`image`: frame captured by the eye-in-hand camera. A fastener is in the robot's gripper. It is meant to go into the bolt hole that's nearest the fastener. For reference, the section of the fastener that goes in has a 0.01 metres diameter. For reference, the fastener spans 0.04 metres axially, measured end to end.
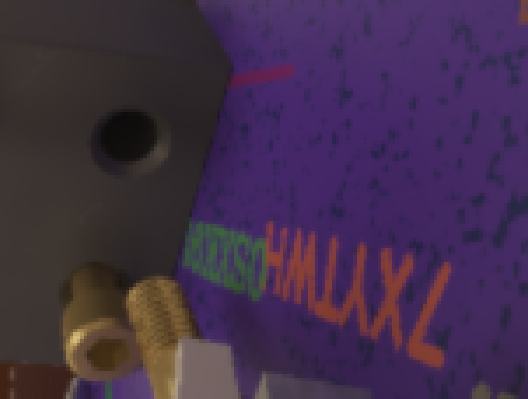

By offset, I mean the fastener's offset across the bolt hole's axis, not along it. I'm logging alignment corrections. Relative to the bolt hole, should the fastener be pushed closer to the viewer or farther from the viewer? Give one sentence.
It should be pushed closer to the viewer.
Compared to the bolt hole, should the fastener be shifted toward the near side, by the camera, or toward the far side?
Toward the near side, 12.5 mm.
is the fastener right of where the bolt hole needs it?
no
